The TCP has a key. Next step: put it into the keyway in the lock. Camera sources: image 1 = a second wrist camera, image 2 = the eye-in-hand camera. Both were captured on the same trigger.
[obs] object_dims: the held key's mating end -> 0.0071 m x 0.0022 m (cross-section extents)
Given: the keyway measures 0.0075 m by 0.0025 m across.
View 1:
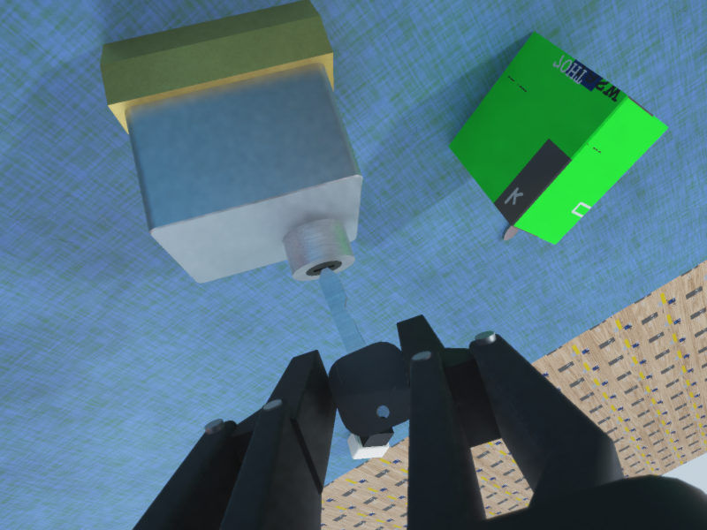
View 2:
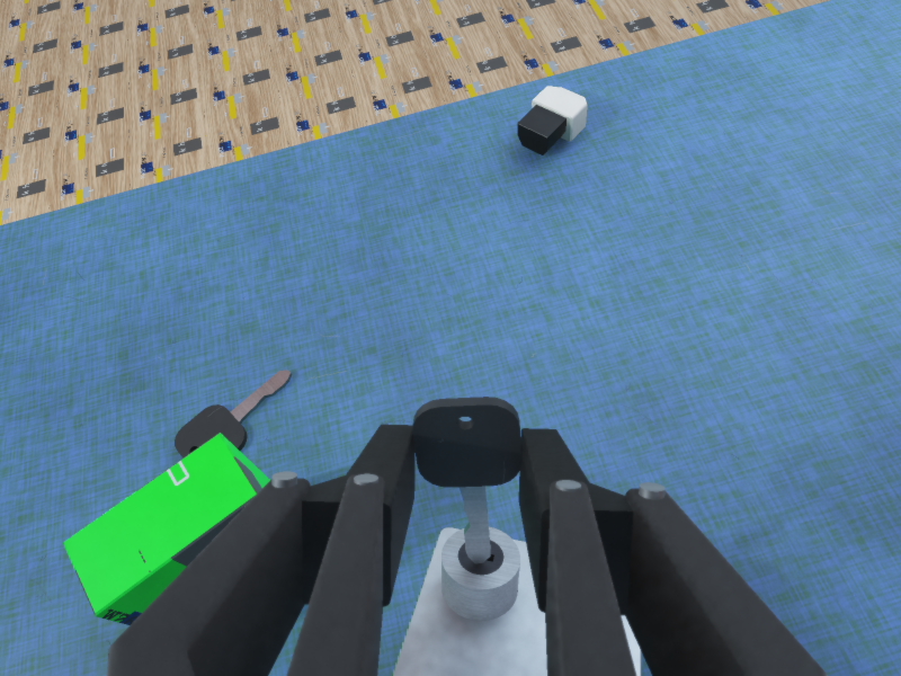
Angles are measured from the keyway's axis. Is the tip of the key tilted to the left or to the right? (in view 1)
The tip is tilted to the left.

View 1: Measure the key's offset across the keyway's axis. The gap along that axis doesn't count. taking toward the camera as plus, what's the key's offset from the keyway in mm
+2.7 mm
